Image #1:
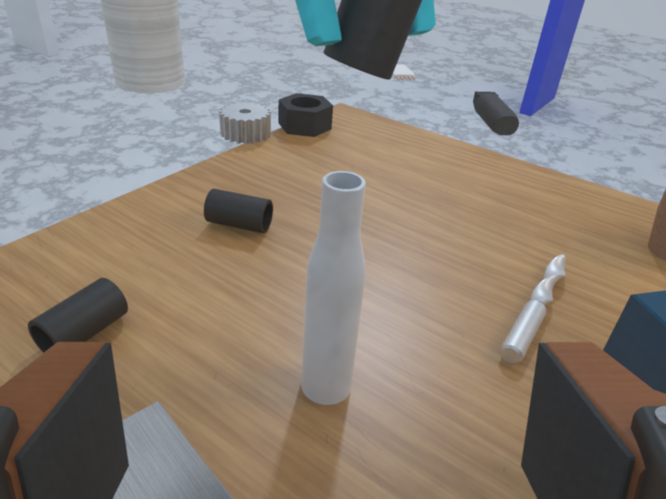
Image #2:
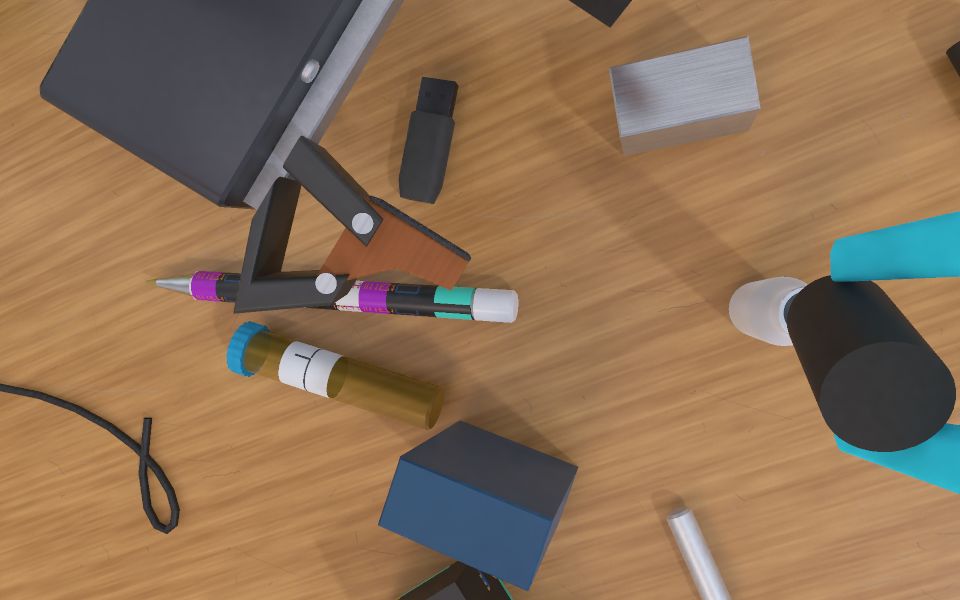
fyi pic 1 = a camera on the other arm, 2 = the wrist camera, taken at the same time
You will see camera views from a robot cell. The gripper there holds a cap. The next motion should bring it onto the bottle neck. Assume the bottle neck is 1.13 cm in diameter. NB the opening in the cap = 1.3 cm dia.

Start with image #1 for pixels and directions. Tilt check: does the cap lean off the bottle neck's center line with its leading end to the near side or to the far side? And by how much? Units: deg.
Near side, 12.0°
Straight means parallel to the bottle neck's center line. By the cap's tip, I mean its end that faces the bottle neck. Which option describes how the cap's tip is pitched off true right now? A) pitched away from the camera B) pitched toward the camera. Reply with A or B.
B
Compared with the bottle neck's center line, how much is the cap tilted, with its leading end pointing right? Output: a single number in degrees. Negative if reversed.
-16.1
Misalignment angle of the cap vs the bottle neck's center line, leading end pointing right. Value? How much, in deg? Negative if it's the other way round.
-16.1
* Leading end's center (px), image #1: [356, 66]
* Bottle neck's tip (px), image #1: [344, 180]
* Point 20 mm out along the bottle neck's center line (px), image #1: [350, 105]
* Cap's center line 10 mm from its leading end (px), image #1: [373, 21]
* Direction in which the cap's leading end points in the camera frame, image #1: [-0.34, 0.85, 0.39]
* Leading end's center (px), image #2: [838, 319]
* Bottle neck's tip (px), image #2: [807, 313]
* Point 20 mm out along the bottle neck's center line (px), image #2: [829, 315]
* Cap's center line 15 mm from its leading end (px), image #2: [860, 355]
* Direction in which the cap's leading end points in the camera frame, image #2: [0.23, -0.34, 0.91]
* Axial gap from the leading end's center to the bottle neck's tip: 29 mm
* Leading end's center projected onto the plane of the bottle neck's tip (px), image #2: [805, 315]
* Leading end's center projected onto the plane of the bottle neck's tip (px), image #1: [346, 180]
